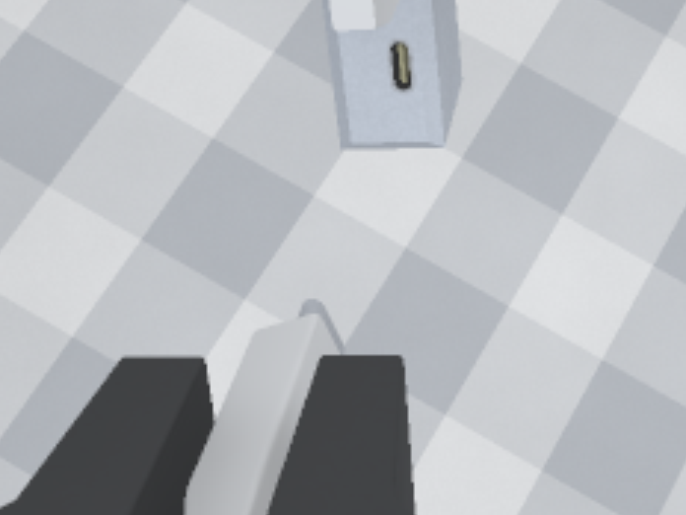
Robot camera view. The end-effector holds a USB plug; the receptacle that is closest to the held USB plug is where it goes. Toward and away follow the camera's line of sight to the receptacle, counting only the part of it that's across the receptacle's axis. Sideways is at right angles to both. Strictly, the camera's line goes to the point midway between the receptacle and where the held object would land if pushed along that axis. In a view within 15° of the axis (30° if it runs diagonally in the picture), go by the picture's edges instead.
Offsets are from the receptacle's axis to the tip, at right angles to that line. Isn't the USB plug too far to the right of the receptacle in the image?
Yes
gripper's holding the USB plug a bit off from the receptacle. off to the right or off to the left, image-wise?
to the right
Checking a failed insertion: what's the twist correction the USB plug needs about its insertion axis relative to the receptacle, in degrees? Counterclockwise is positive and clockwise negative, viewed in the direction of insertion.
-17°
